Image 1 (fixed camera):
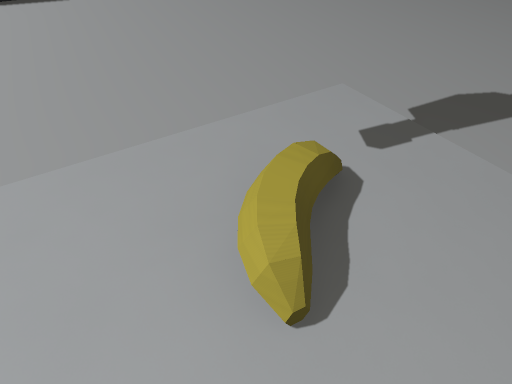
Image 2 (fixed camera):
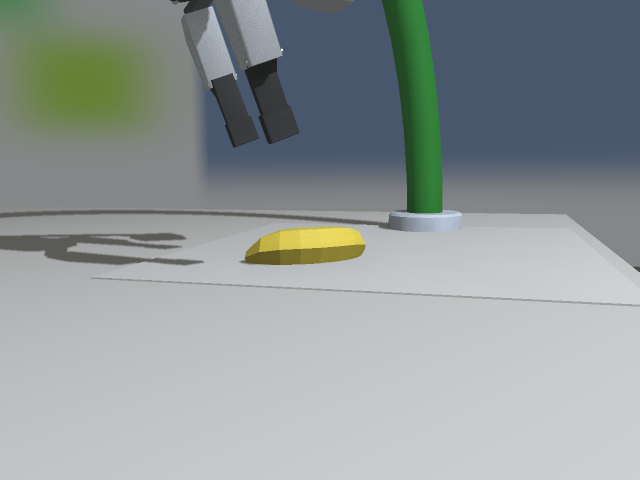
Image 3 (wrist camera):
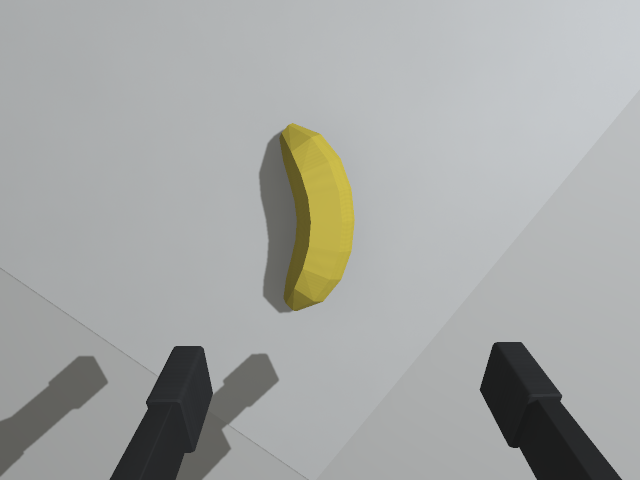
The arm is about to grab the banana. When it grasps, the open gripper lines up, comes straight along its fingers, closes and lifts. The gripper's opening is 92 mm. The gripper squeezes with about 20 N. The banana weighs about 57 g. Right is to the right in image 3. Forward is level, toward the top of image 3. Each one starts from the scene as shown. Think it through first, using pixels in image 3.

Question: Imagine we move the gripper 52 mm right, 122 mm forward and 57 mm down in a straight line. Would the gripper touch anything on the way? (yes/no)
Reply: Path of the gripper's tip: [347, 368] to [450, 57]
Height above the table: 100 mm to 43 mm
Nothing is in the way.
Answer: no

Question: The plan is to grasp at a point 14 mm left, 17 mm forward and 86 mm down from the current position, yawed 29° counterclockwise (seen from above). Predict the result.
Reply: Open fingertips: [241, 307] and [379, 229]
Their height above the table: 14 mm
Way in: clear.
The fingers overlap it by 15 mm from their tips.
They meet a corner or a slope.
That's too steep for friction to hold.
Answer: It slips out of the fingers as they lift.

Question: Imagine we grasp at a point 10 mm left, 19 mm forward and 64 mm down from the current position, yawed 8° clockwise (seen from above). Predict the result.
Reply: Open fingertips: [227, 260] and [404, 284]
Their height above the table: 36 mm
Way in: clear.
Between the pads: nothing. They close 7 mm short of it.
Answer: The fingers miss it, and close on air.

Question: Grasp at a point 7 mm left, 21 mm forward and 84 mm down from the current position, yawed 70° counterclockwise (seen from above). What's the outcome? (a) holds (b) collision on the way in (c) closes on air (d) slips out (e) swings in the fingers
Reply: Open fingertips: [295, 334] and [351, 185]
Their height above the table: 16 mm
Way in: a finger hits the banana at [337, 178].
Answer: b

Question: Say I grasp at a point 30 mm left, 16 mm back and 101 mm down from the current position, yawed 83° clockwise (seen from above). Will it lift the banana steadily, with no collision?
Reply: Open fingertips: [274, 242] and [295, 381]
Their height above the table: -1 mm
Way in: a finger hits the table at [254, 243].
Answer: No
